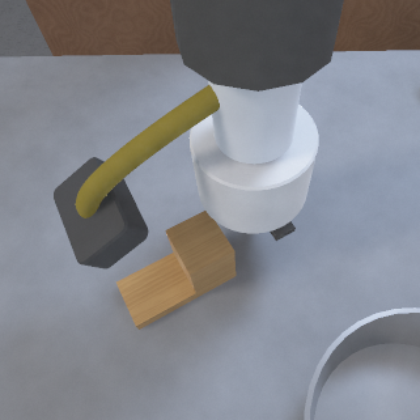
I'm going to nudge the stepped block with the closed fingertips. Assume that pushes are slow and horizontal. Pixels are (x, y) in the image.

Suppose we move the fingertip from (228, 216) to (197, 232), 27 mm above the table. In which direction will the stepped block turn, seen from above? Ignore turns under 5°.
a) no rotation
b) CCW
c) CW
b
